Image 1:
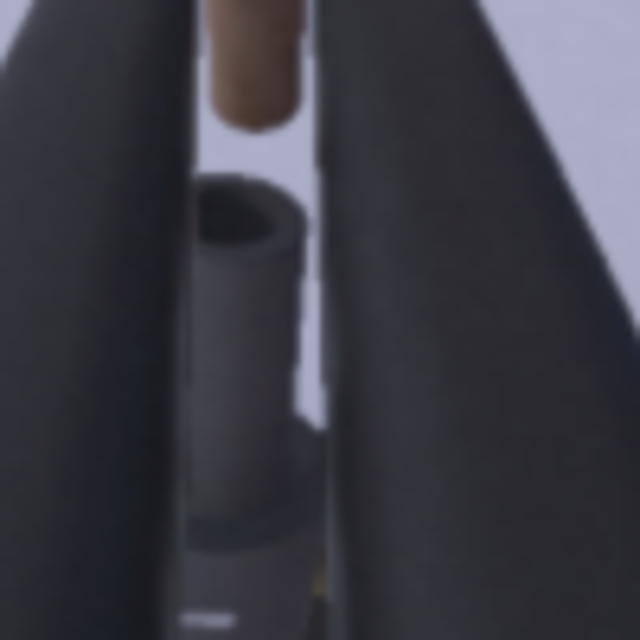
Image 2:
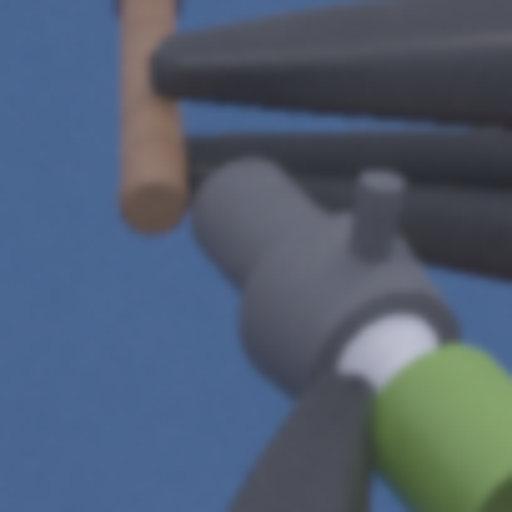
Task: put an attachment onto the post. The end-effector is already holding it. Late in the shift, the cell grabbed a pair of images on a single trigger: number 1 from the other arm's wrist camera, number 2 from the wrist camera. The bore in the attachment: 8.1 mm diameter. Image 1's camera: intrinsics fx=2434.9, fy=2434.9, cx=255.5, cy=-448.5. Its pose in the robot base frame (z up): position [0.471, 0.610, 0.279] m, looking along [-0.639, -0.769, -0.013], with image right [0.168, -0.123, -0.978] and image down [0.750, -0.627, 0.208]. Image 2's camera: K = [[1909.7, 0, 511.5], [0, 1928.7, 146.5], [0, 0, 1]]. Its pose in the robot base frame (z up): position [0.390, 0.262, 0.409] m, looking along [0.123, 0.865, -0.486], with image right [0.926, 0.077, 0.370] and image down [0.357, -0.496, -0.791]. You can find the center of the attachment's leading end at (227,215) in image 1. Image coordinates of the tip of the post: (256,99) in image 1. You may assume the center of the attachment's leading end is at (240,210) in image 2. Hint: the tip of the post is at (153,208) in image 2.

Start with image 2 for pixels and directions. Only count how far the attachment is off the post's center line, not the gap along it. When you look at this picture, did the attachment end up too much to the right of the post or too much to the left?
right
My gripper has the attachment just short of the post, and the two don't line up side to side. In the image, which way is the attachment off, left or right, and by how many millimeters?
Right, 9.5 mm
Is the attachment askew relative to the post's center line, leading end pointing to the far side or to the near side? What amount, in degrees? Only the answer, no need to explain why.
Near side, 1°
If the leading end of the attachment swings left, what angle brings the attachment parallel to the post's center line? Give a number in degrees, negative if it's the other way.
-20
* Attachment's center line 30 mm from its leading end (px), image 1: (207,546)
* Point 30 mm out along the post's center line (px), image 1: (256,332)
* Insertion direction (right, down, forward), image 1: [0.00, -0.80, -0.60]
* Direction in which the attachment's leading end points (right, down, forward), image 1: [0.06, -0.95, -0.30]
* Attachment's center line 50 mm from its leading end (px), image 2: (459,443)
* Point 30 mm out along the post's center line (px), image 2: (157,351)
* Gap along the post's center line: 2.2 mm
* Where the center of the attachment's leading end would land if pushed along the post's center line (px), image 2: (239,201)
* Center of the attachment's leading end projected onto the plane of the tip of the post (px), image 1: (227,196)
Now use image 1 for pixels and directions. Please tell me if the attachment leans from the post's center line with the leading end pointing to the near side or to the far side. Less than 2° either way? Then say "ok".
Far side
